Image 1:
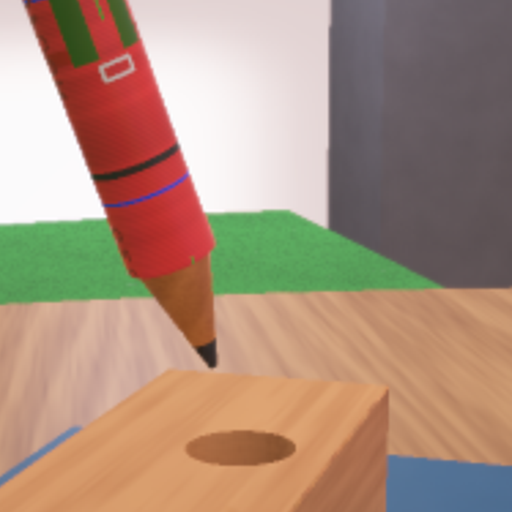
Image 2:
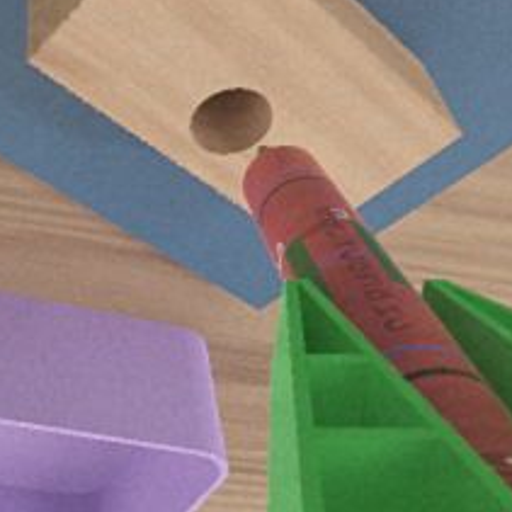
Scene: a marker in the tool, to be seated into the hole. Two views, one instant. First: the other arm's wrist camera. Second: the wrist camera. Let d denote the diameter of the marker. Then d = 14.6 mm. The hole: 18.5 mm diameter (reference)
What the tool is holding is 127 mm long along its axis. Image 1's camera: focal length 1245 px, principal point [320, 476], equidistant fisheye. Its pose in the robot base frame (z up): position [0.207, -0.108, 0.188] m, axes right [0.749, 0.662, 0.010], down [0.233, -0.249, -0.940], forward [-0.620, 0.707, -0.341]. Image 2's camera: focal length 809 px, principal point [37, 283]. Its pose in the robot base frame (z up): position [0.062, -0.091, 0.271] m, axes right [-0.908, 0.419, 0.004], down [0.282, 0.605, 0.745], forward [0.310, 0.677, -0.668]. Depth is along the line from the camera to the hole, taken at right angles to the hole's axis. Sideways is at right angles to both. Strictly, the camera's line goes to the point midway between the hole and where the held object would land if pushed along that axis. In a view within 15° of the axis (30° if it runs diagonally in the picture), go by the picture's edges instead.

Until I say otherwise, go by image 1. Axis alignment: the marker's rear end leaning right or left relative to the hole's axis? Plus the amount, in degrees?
Left, 18.2°

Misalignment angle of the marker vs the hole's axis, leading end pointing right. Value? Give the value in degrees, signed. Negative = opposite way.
18.2

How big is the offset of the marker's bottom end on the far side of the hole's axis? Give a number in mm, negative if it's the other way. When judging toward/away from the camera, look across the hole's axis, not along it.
2.3

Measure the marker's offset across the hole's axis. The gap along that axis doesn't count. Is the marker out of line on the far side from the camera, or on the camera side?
On the far side from the camera, 2.3 mm.

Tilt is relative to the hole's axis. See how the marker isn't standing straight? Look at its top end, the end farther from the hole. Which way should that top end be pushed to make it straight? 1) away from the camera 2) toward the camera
1
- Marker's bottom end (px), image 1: [213, 366]
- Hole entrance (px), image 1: [240, 447]
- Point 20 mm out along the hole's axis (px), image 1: [239, 330]
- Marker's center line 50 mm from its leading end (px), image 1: [106, 83]
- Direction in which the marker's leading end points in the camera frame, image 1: [0.29, 0.81, 0.50]
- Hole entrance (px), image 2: [231, 122]
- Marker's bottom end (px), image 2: [261, 148]
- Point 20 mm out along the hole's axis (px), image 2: [246, 181]
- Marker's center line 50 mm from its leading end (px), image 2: [322, 249]
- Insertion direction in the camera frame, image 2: [0.00, -0.74, 0.67]
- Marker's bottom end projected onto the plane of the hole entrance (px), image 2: [250, 110]
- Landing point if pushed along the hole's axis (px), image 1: [214, 443]

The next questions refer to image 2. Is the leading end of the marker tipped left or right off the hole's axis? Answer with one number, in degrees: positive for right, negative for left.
-4.7

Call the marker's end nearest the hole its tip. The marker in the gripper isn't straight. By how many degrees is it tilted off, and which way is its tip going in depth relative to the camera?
20.4°, tip away from the camera

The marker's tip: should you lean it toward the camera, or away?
toward
